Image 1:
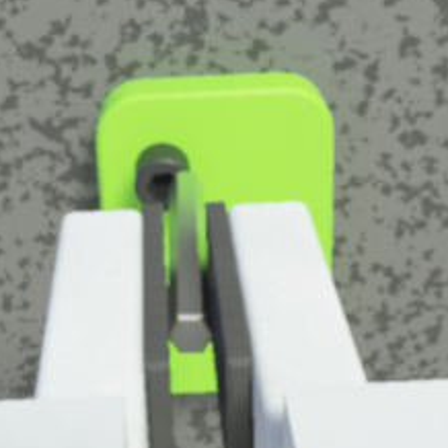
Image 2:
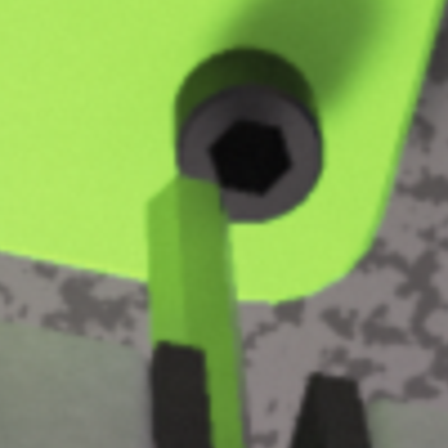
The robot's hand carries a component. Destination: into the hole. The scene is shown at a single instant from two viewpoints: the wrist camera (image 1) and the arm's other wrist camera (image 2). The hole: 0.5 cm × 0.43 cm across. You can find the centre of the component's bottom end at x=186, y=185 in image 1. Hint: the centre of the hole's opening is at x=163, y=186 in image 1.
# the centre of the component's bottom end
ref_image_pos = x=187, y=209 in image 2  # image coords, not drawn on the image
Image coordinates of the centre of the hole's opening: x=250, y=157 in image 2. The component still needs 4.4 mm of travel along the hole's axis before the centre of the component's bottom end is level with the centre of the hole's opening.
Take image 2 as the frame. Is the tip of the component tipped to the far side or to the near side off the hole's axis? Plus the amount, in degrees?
near side, 6°
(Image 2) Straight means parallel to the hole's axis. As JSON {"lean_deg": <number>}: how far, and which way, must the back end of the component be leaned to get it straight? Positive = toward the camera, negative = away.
{"lean_deg": 6}
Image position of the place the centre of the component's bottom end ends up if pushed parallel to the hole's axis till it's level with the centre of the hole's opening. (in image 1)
x=185, y=172
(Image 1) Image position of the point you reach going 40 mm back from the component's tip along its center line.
x=190, y=311
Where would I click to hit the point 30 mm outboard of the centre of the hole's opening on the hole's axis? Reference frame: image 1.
x=168, y=293
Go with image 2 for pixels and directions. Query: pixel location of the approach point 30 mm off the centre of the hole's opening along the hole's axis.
x=286, y=398
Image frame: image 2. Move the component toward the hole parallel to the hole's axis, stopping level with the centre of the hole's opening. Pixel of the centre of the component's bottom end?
x=184, y=179
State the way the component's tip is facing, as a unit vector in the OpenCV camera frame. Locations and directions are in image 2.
[-0.02, -0.45, 0.89]
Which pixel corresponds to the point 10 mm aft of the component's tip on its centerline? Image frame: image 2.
x=194, y=303
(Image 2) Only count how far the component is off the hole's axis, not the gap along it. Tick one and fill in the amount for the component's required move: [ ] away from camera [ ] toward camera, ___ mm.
Toward camera, 0.9 mm
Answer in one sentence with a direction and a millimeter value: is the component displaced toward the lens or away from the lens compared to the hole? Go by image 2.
It is displaced 0.9 mm away from the lens.
